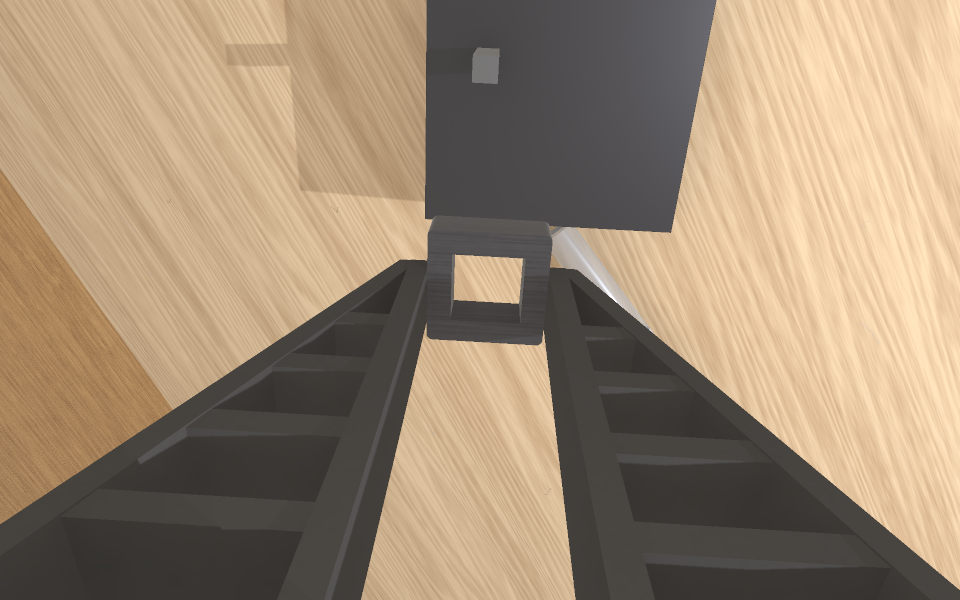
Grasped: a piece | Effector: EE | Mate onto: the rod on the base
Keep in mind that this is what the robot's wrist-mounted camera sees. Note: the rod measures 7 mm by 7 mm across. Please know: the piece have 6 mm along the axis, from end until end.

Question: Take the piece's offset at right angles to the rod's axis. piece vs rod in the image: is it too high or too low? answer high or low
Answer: low
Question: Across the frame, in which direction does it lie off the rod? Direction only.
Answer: right
